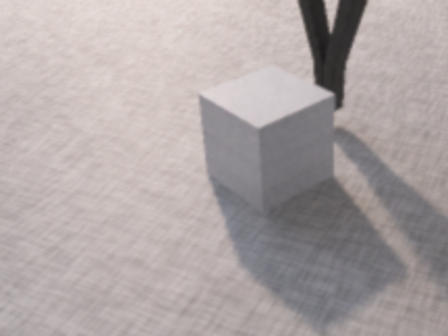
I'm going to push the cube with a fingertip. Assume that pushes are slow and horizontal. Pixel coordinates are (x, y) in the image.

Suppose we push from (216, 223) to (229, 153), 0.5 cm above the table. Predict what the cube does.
It slides, and turns clockwise by about 25° (seen from above).
